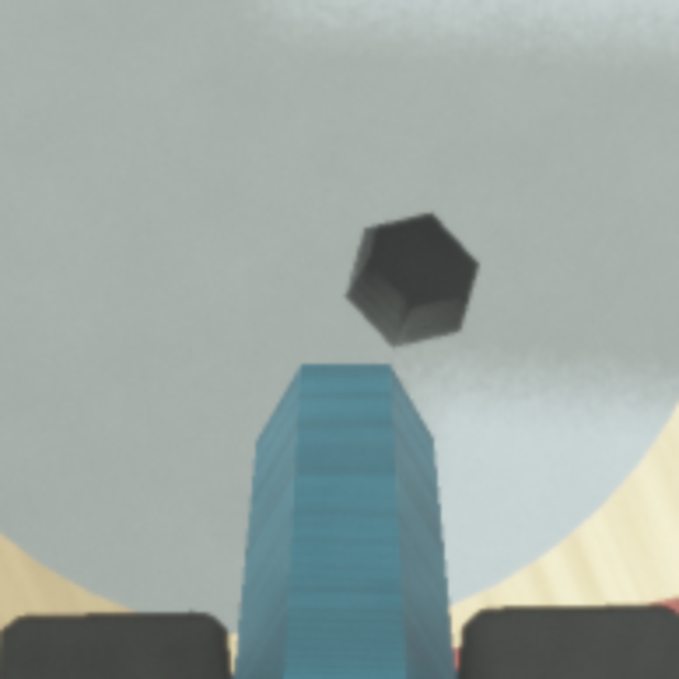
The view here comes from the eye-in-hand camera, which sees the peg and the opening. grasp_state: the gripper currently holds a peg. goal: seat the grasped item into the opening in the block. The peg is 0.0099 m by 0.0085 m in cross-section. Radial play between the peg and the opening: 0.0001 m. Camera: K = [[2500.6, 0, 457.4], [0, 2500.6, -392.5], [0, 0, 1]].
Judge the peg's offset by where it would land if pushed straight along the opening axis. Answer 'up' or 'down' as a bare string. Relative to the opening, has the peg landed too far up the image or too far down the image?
down
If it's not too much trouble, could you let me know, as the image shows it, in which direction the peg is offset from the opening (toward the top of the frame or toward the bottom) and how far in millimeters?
Toward the bottom of the frame, 1.1 mm
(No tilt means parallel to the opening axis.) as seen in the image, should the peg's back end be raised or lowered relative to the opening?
it should be raised.
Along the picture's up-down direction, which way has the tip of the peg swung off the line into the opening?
Upward
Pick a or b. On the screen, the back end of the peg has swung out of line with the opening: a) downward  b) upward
a
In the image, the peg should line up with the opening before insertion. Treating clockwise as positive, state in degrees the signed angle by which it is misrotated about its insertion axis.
+14.0°
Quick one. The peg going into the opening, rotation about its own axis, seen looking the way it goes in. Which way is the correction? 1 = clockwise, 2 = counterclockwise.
2
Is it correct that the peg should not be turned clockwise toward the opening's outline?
Yes
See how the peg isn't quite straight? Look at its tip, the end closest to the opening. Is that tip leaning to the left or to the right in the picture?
Left
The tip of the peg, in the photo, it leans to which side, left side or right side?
left
